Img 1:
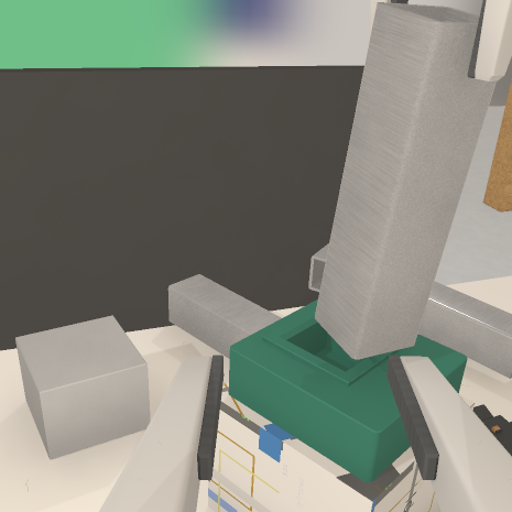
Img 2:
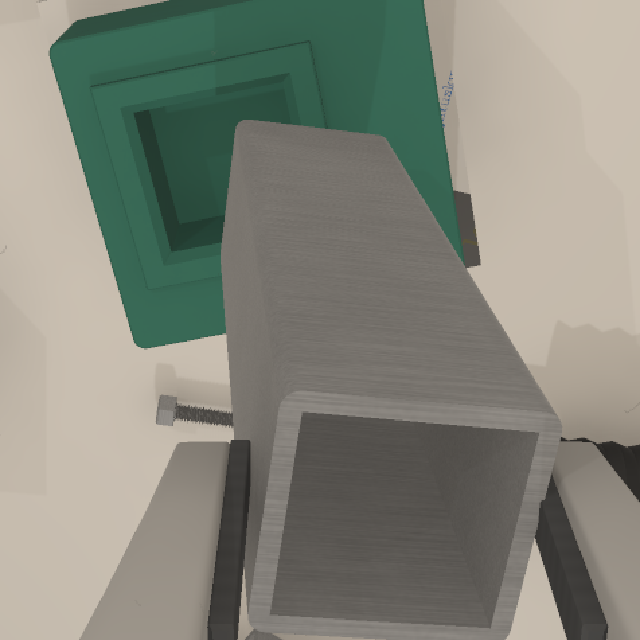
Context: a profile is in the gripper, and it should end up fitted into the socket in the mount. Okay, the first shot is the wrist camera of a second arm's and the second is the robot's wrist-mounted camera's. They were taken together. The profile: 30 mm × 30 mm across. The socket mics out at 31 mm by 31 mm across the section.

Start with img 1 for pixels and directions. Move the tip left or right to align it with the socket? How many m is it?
left, 0.0104 m
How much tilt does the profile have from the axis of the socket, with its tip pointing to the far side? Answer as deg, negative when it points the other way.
3
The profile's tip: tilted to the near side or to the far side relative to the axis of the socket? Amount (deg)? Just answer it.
far side, 3°
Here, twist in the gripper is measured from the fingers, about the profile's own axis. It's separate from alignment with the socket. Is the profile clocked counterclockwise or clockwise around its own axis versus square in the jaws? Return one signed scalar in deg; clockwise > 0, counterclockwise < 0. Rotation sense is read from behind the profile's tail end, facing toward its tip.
8
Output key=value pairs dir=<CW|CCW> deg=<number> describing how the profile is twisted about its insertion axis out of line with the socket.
dir=CW deg=20
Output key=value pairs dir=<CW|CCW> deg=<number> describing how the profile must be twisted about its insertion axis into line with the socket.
dir=CCW deg=20
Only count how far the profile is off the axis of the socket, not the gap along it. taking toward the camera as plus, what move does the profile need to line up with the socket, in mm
-12.5 mm
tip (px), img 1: (363, 330)
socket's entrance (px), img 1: (336, 337)
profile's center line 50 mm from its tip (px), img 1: (392, 216)
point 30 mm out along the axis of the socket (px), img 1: (344, 275)
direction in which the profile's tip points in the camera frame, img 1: [-0.12, 0.83, 0.54]
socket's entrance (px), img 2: (224, 172)
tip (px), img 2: (303, 201)
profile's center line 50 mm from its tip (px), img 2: (331, 296)
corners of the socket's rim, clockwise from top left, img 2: (132, 115), (282, 84), (313, 227), (170, 255)
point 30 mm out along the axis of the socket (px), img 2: (215, 221)
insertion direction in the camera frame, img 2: [0.00, -0.43, 0.90]
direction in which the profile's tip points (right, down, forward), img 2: [-0.09, -0.40, 0.91]
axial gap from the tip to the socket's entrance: 0.0130 m
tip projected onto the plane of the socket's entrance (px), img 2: (303, 181)
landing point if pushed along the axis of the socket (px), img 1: (359, 357)
